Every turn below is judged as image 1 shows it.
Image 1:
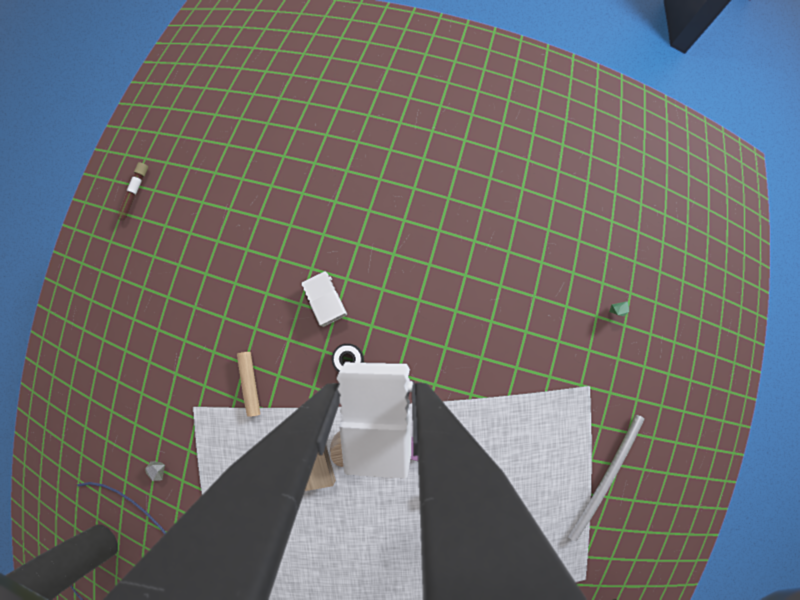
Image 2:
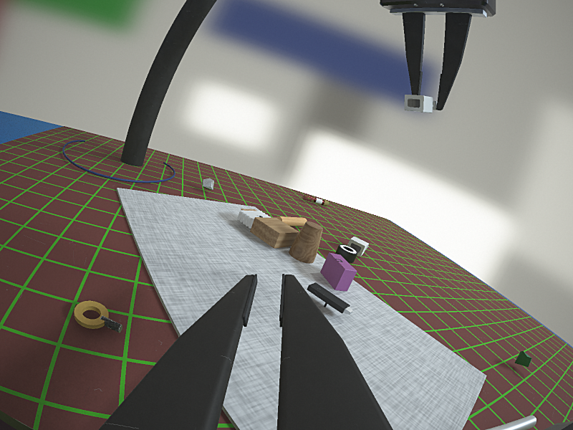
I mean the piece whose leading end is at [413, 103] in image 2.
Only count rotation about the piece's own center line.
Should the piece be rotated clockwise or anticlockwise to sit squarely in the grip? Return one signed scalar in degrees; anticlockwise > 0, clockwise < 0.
5

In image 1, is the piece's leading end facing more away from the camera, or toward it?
Away
